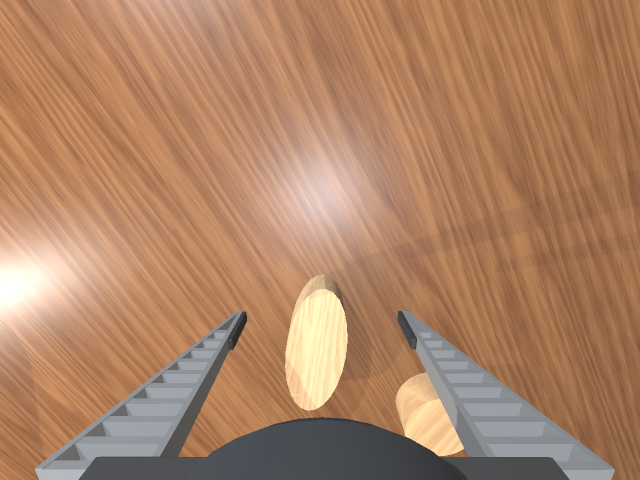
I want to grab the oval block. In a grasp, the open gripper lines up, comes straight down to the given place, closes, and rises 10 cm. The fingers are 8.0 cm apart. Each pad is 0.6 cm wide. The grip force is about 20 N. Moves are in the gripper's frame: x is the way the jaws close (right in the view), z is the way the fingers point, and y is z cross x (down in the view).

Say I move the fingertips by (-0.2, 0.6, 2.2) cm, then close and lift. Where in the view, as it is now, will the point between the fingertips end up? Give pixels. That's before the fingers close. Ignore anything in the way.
(318, 304)

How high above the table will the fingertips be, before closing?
0.8 cm

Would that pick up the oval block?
Yes.

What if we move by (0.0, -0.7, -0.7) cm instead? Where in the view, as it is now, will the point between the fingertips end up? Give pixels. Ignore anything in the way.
(322, 311)

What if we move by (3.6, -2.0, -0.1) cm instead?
(392, 282)

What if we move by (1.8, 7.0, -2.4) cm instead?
(358, 460)

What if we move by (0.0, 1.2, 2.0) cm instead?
(322, 315)

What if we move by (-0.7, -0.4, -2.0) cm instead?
(307, 331)

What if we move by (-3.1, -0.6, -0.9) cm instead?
(259, 315)

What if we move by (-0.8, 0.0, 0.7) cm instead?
(307, 308)
